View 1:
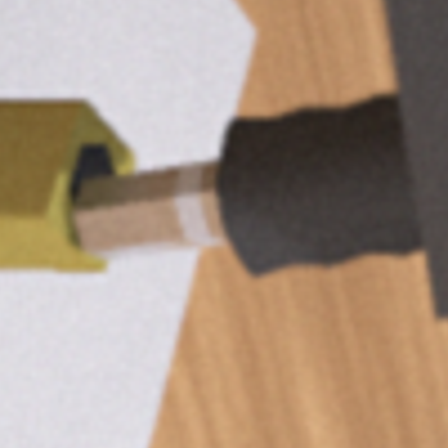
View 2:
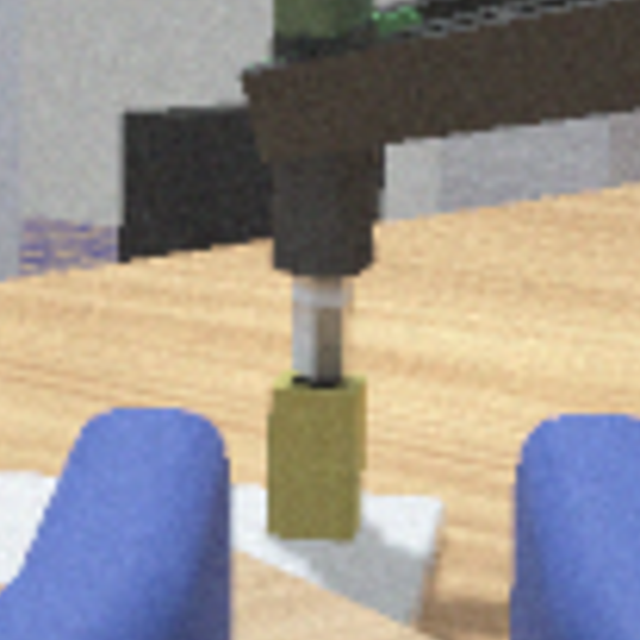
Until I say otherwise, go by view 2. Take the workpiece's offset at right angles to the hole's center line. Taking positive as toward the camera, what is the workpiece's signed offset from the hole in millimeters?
-3.0 mm

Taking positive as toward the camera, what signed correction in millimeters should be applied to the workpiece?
+3.0 mm

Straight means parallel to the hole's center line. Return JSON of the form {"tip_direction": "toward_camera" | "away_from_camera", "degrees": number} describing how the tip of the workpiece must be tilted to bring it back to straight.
{"tip_direction": "toward_camera", "degrees": 10}

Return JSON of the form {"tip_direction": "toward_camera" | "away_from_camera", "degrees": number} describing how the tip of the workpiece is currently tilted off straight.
{"tip_direction": "away_from_camera", "degrees": 10}

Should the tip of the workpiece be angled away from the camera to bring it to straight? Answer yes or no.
no

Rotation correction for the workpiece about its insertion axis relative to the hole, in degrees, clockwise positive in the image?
-12

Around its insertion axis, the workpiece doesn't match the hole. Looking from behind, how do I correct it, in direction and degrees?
Counter-clockwise by 12°
